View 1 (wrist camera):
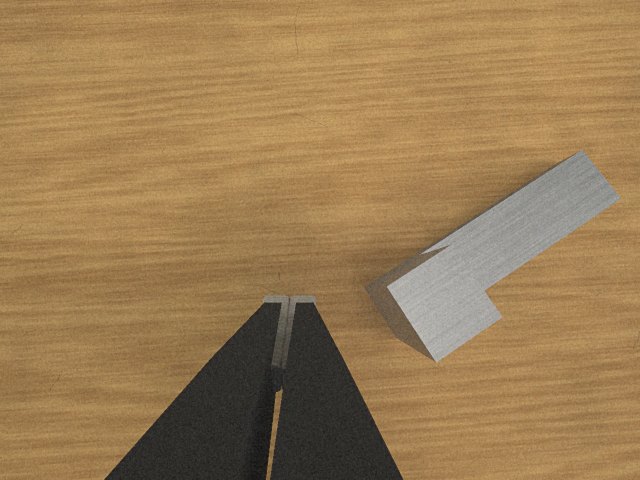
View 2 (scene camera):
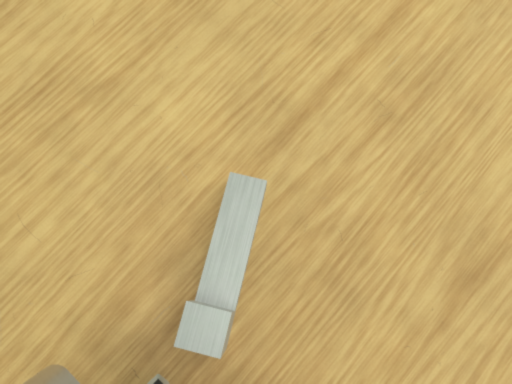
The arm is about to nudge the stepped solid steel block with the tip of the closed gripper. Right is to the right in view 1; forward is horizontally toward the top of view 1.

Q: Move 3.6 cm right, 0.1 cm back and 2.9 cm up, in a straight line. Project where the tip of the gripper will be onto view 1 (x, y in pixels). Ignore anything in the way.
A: (404, 313)

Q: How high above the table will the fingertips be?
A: 4.7 cm

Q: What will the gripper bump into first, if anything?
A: The stepped solid steel block
